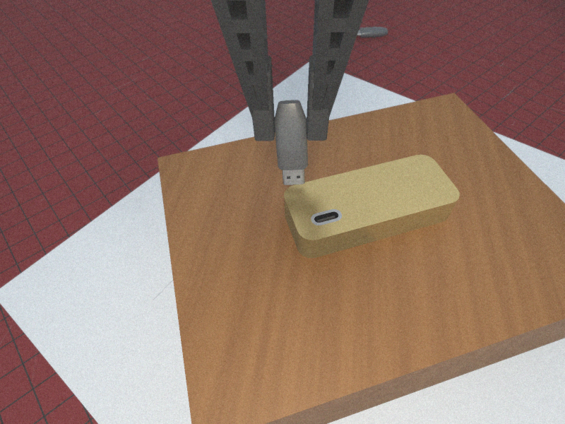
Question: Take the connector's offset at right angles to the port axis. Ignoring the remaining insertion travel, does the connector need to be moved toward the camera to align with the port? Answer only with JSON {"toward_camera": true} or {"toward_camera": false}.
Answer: {"toward_camera": true}
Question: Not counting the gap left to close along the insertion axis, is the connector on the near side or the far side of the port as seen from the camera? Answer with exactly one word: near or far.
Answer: far
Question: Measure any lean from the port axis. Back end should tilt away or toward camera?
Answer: toward
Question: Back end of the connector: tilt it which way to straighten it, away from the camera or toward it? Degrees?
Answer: Toward the camera, 19°
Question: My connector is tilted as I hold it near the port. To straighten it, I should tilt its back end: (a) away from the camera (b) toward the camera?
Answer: b
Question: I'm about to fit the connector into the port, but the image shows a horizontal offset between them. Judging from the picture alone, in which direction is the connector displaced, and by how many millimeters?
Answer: Left, 12 mm.
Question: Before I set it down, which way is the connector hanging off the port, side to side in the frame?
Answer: Left
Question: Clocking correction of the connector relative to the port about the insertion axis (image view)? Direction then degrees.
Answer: CCW 17 deg
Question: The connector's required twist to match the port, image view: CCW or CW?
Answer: CCW
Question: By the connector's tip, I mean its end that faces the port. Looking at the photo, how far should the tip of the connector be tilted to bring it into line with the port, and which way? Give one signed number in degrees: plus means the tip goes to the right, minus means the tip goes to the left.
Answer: -4°
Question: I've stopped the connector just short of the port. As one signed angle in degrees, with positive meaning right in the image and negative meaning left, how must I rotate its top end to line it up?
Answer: 4°
